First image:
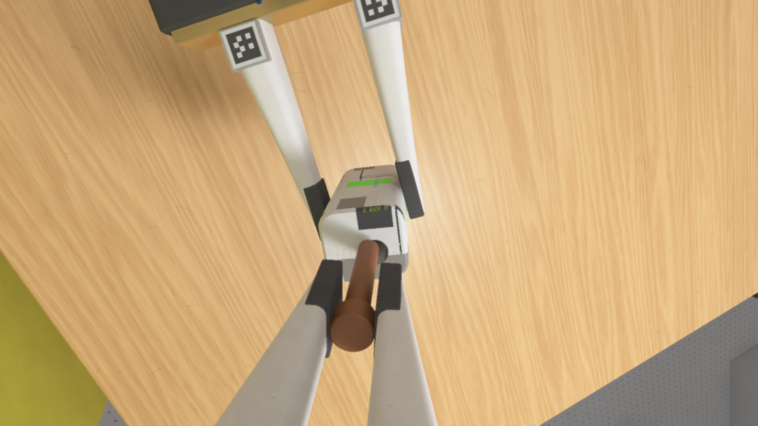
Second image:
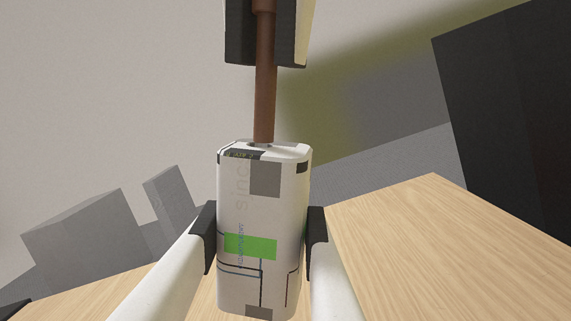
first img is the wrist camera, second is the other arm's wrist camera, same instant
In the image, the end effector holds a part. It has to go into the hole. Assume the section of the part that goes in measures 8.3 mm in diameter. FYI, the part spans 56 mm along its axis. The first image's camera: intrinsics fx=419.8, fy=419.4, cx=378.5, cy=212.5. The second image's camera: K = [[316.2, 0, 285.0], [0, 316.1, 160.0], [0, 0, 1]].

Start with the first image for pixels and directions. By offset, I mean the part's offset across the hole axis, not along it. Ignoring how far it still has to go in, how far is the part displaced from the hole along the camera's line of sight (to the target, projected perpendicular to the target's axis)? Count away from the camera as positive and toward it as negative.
-2.0 mm

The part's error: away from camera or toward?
Toward the camera.

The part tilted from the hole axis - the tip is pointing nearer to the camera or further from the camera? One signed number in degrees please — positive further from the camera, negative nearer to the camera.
0

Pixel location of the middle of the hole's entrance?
(374, 252)

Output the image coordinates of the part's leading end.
(368, 248)

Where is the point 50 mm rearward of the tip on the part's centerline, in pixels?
(354, 322)

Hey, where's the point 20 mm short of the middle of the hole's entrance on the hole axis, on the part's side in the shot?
(371, 276)

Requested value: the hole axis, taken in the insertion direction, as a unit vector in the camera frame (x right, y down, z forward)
[0.06, -0.35, 0.94]

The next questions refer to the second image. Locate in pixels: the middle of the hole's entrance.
(260, 144)

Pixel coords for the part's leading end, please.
(263, 141)

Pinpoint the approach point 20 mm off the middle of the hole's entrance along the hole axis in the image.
(262, 95)

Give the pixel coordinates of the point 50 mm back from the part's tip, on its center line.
(269, 5)

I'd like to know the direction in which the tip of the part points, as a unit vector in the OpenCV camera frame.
[-0.06, 0.96, 0.26]

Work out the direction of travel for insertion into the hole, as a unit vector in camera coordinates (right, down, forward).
[-0.06, 0.97, 0.25]

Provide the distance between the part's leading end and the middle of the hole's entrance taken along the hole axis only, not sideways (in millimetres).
2.2 mm

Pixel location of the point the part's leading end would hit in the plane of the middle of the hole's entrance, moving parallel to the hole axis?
(263, 146)

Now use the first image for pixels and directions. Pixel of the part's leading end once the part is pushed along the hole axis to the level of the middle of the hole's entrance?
(368, 246)

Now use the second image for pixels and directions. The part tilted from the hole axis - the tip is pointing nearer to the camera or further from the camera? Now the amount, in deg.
0 deg

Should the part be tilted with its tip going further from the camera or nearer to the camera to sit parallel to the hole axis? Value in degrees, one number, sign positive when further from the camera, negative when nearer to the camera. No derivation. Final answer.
0
